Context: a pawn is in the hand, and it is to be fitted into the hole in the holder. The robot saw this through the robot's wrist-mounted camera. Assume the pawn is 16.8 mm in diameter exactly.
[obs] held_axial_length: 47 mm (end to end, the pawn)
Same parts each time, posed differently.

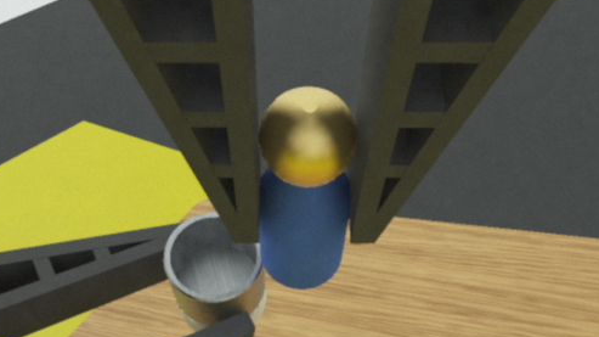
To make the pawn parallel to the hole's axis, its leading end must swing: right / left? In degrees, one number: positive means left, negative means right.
0.0
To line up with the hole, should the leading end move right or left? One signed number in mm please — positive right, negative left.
-18.0
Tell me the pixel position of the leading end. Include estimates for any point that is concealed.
[301, 252]

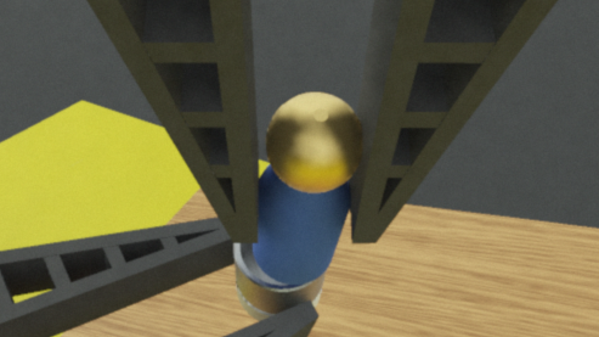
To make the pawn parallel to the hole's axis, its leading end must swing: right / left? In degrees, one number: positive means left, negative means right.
-2.1
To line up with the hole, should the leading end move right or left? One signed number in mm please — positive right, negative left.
-2.3
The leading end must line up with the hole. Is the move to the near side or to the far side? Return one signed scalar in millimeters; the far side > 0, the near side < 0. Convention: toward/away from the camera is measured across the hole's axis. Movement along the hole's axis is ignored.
2.1
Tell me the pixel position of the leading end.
[293, 247]

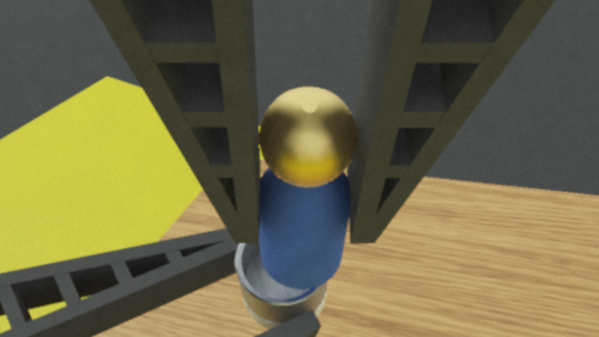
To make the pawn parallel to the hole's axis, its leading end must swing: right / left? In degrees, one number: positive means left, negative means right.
-1.5
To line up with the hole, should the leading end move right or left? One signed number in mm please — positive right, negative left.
-4.0
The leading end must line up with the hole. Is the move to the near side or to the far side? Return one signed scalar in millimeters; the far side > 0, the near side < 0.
1.8
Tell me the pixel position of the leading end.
[301, 252]

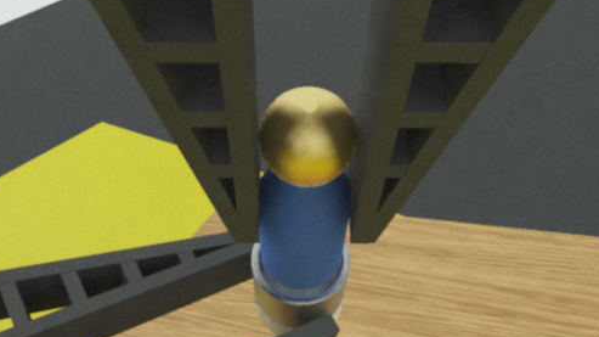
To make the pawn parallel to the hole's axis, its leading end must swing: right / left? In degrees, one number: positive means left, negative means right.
0.0
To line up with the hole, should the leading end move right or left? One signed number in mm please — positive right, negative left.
0.0
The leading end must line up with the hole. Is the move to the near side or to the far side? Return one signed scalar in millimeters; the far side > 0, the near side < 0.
0.0
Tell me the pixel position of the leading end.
[301, 252]

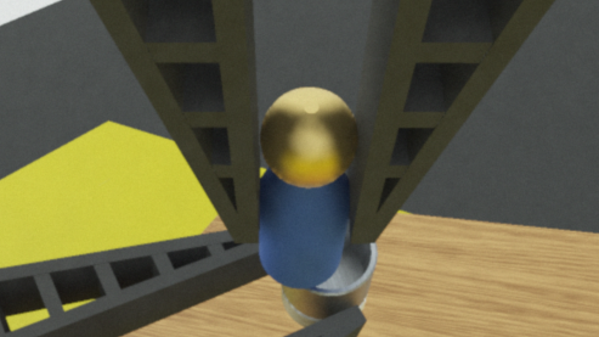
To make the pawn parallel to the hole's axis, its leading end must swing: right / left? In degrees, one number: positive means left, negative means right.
-0.5
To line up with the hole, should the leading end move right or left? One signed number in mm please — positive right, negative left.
6.0
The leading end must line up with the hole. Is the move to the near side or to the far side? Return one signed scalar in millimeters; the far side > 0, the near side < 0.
3.5
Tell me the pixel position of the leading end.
[300, 252]

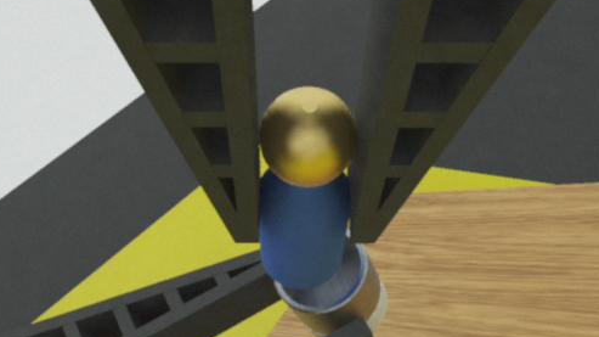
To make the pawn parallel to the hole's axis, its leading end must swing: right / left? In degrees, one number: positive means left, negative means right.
-18.6
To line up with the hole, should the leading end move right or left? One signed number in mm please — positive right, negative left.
2.2
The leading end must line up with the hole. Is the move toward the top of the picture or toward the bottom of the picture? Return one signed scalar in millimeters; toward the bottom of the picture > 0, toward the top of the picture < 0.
1.1
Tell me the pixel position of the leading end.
[301, 252]

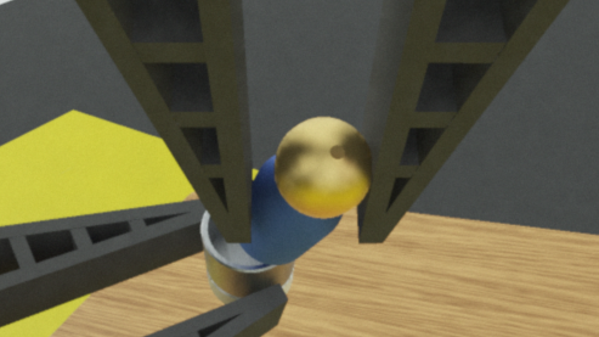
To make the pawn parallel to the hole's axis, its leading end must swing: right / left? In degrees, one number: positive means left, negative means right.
-9.6
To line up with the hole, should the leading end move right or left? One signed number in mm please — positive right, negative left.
-5.0
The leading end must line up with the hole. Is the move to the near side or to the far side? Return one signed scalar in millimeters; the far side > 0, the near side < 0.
0.9
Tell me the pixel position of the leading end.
[274, 225]
